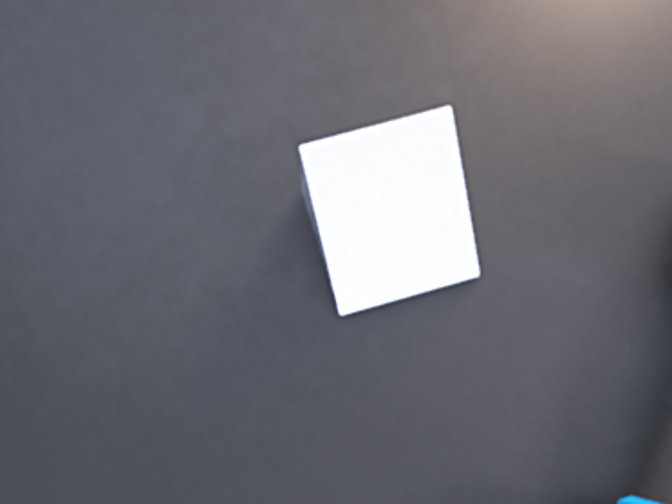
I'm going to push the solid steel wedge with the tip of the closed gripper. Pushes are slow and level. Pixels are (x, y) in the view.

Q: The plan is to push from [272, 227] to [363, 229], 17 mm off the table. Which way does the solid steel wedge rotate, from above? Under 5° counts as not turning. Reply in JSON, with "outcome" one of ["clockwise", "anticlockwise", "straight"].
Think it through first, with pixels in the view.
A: In the view, it goes mostly right.
The center of mass is at [385, 202]. Projected to the push's height, it's at [386, 198].
The push's line passes below the center of mass.
Pushing right, below the center of mass, turns it counterclockwise.
Answer: {"outcome": "anticlockwise"}
